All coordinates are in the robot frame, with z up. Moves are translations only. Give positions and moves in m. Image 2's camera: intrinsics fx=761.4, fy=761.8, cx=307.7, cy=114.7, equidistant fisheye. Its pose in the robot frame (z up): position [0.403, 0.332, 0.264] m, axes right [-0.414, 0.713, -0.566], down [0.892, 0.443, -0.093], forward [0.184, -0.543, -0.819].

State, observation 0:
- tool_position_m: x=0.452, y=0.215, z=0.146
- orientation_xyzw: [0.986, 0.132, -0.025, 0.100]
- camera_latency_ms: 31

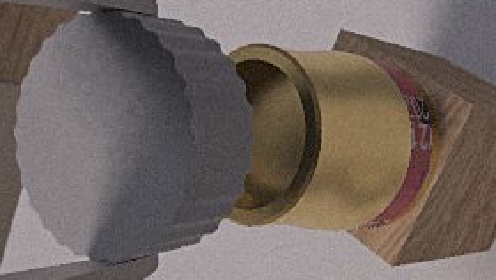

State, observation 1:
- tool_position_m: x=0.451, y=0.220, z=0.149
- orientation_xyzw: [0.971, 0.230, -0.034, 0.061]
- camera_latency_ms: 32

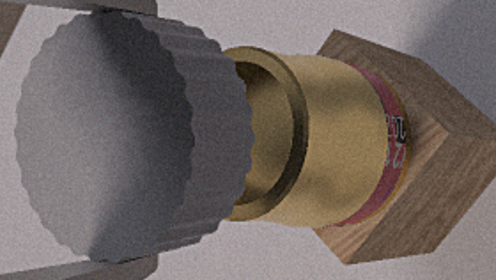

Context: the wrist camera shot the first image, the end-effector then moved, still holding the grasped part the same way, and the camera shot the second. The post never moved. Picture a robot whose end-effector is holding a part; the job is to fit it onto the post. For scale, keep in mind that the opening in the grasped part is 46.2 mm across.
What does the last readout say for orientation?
[0.971, 0.230, -0.034, 0.061]
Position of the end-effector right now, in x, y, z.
x=0.451, y=0.220, z=0.149
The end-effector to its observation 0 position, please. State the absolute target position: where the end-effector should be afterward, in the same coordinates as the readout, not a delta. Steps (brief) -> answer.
Now at x=0.451, y=0.220, z=0.149
Move by x=0.001, y=-0.005, z=-0.003
x: 0.451 + 0.001 = 0.452
y: 0.220 - 0.005 = 0.215
z: 0.149 - 0.003 = 0.146
Answer: x=0.452, y=0.215, z=0.146
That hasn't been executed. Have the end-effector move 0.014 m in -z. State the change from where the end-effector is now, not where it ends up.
x=0.000, y=0.000, z=-0.014
